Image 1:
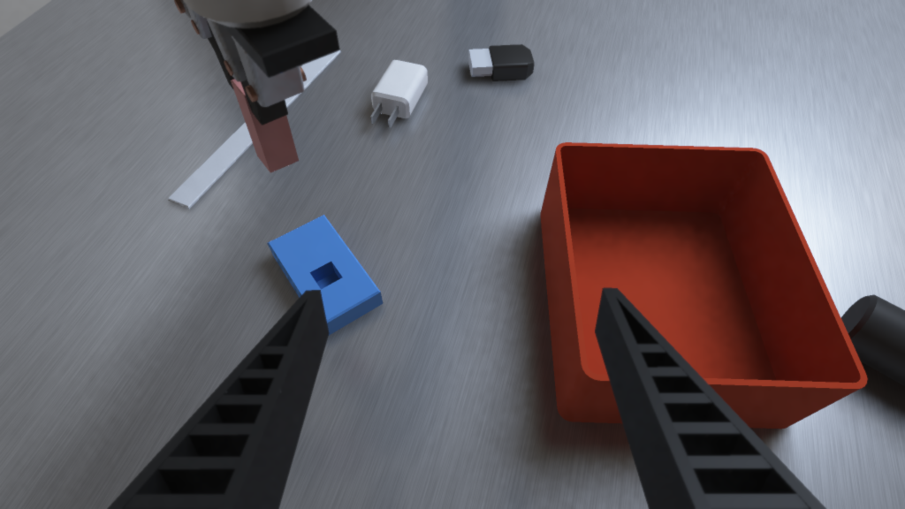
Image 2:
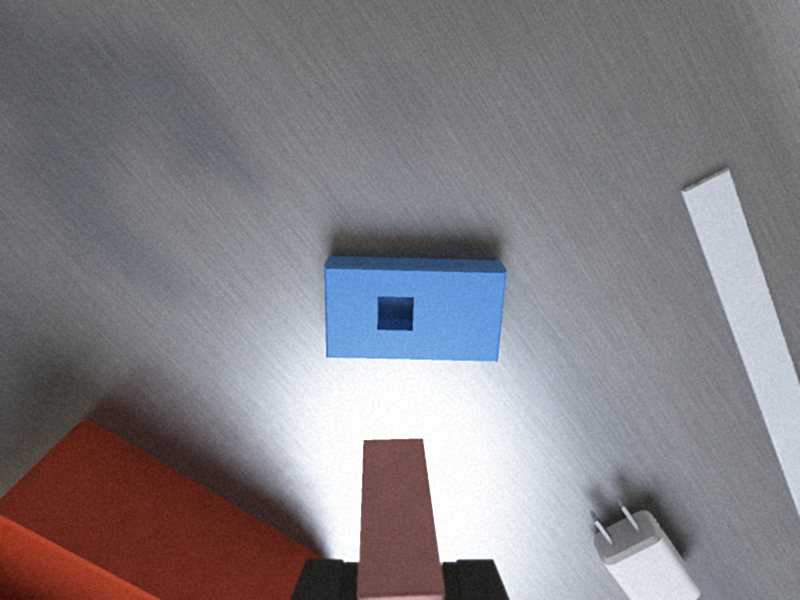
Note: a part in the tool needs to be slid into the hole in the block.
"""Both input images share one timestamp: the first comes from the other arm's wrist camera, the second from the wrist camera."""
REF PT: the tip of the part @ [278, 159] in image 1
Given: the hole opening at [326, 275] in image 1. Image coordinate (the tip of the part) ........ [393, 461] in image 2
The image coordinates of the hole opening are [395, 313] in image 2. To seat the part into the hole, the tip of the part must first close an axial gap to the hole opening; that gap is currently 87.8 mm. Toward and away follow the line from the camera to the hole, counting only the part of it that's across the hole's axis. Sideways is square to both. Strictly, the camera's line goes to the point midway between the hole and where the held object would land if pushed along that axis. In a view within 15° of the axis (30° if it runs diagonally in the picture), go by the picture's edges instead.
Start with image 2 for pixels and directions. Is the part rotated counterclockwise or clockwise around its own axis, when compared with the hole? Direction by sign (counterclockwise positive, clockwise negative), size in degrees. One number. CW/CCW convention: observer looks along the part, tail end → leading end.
1

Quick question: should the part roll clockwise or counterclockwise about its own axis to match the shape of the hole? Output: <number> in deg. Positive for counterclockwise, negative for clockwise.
-1

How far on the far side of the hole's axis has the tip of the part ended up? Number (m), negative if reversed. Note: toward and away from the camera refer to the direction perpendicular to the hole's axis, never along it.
-0.0023

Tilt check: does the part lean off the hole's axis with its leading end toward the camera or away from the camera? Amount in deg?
3° toward

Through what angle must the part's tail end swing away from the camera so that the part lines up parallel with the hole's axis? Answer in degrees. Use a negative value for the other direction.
-3

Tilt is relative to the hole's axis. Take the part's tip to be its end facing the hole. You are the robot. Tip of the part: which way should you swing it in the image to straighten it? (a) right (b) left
a

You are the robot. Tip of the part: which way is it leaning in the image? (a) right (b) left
b
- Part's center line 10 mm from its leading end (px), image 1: [272, 139]
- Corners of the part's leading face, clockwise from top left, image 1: [258, 156], [285, 146], [297, 161], [271, 172]
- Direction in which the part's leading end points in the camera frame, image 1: [-0.03, 0.62, 0.78]
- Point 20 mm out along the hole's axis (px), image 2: [394, 336]
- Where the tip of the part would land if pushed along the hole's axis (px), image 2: [396, 307]
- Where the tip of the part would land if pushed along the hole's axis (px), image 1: [322, 276]

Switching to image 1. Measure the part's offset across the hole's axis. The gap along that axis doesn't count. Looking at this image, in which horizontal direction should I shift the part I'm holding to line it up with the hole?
To the right.
